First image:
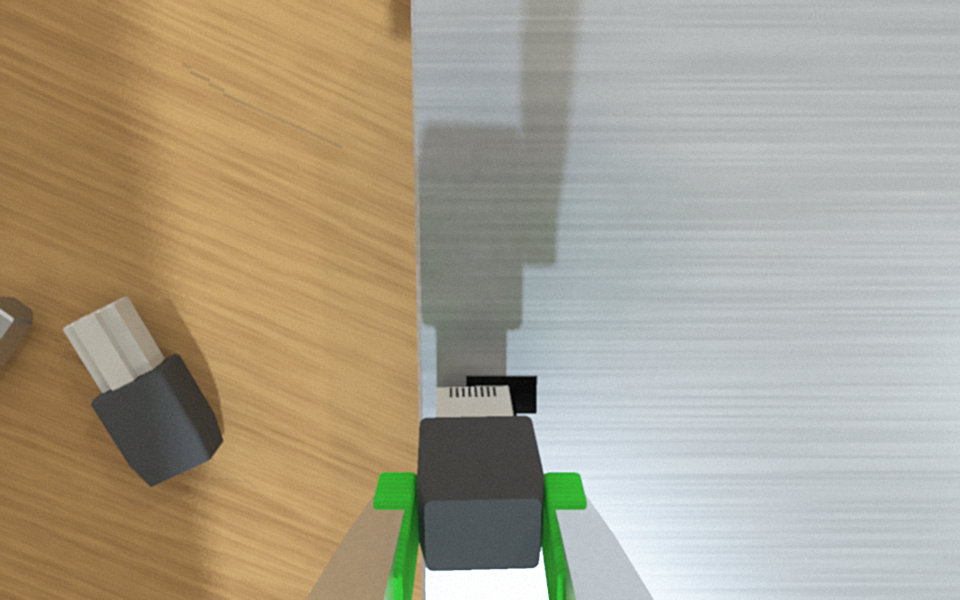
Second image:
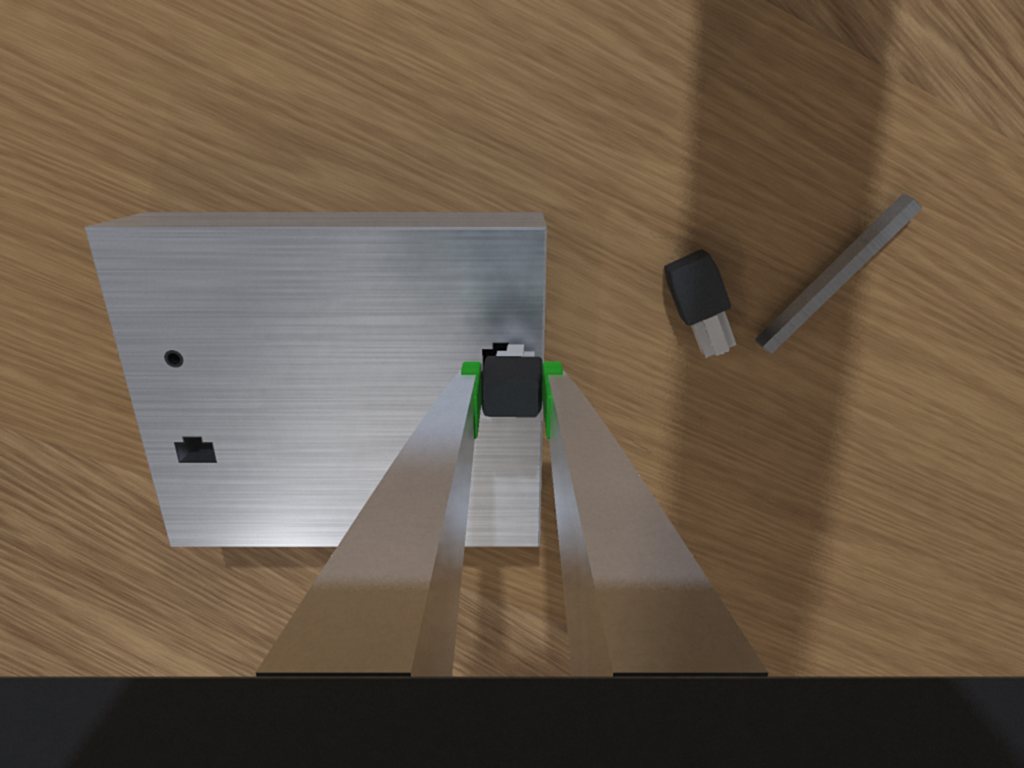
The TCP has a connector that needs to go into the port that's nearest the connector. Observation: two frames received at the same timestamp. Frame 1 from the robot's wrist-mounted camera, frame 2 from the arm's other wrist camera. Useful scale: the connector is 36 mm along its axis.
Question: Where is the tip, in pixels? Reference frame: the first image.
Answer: [472, 404]

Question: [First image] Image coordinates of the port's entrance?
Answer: [501, 394]

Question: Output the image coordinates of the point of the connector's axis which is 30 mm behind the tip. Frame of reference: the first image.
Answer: [480, 508]

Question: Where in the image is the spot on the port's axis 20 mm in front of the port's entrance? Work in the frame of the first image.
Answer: [505, 444]

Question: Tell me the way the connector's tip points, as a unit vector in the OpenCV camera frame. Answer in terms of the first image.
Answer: [-0.05, -0.33, 0.94]

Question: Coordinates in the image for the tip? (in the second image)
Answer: [516, 361]

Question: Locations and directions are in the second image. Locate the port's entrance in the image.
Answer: [500, 358]

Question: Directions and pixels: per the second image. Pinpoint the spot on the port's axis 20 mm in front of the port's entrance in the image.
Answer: [499, 383]

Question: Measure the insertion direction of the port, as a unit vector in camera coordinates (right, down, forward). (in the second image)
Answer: [0.00, -0.39, 0.92]

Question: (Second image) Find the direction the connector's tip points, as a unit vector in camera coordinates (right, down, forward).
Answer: [0.05, -0.31, 0.95]

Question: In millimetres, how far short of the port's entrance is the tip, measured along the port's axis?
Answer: 3 mm

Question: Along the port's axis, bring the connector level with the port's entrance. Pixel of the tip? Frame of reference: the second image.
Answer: [515, 357]

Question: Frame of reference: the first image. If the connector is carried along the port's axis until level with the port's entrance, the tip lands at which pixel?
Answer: [472, 397]

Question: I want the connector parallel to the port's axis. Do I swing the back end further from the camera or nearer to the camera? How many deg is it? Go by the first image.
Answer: Nearer, 5 deg

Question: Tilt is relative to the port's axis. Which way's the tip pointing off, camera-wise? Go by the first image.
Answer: Toward the camera.

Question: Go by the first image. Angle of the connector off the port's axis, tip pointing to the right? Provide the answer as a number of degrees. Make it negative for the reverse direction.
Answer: -2

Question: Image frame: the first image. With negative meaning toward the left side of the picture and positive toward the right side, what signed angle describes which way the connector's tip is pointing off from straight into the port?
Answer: -2°

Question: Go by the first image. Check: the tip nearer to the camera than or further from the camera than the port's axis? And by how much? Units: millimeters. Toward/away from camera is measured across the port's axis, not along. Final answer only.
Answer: 0 mm

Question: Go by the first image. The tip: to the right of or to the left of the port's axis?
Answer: Left
